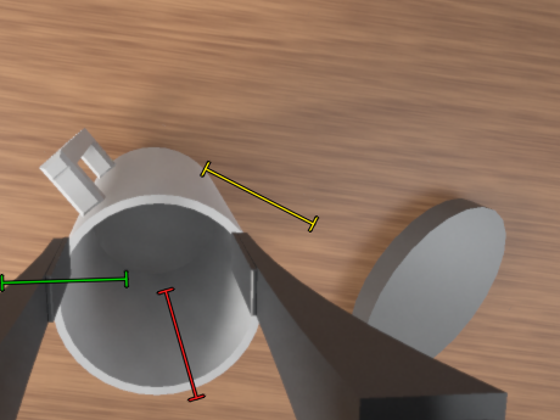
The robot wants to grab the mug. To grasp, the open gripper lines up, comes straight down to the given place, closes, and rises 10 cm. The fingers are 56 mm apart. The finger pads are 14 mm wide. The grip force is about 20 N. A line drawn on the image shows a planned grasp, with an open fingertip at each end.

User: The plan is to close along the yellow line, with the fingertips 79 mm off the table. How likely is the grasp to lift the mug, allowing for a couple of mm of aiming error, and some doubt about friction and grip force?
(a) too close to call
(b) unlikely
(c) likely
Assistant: b
